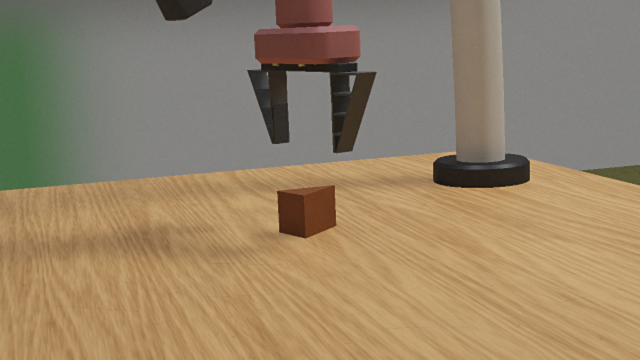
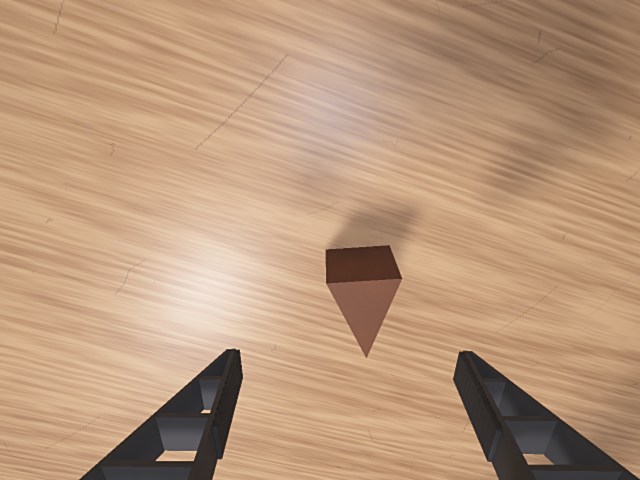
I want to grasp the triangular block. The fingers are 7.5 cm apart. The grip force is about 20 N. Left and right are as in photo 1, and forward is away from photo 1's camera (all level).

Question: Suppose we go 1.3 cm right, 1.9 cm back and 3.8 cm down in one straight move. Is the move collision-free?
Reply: No
